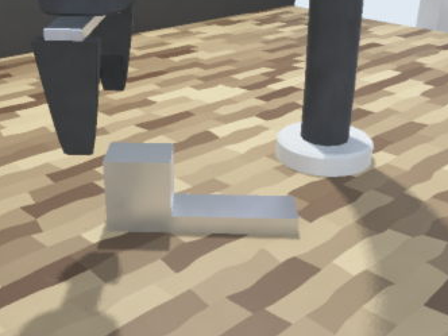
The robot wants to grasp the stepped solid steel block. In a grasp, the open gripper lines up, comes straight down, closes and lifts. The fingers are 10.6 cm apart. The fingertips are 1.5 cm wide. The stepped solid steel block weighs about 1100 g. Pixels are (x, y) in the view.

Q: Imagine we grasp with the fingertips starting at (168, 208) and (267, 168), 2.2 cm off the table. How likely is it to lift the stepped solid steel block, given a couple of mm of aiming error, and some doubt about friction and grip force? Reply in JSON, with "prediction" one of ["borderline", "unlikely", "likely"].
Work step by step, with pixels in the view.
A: Way in: a finger hits the stepped solid steel block at (163, 163).
Answer: {"prediction": "unlikely"}
